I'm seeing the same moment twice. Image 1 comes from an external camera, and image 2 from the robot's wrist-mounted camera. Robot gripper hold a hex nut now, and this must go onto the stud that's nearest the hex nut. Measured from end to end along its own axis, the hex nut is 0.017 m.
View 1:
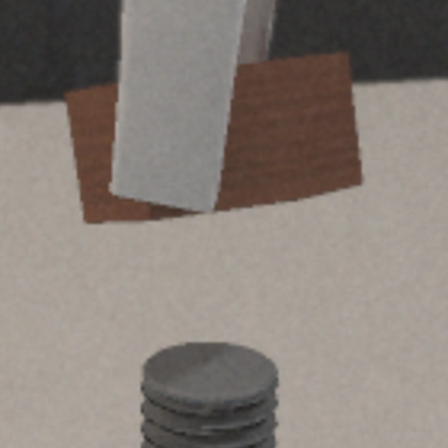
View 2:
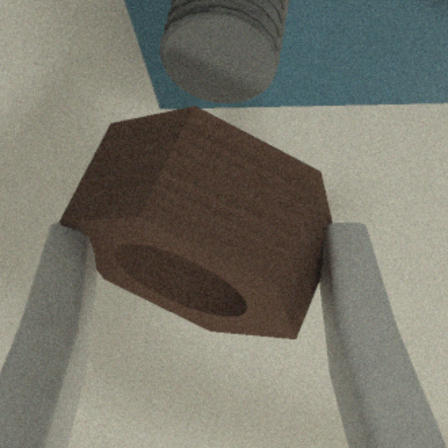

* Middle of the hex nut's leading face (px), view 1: (223, 204)
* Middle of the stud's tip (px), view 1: (210, 367)
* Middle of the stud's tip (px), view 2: (217, 63)
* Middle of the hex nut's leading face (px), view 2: (226, 180)
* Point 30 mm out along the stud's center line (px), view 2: (185, 208)
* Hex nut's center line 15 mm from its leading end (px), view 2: (185, 269)
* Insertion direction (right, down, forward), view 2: [0.16, -0.83, 0.53]
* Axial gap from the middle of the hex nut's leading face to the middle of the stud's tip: 25.8 mm
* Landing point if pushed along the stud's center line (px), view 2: (250, 57)
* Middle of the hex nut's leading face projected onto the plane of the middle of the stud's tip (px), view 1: (219, 383)

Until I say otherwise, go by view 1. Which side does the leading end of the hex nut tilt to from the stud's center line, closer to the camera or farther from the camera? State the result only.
Closer

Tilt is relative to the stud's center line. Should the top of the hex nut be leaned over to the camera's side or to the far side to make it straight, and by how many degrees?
To the camera's side, 16 degrees.

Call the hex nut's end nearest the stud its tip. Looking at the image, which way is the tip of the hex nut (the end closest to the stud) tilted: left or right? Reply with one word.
right

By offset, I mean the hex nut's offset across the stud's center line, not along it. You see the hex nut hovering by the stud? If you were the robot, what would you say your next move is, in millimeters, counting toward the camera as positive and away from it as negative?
-5.6 mm

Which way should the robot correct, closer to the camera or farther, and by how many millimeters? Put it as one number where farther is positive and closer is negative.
+5.6 mm
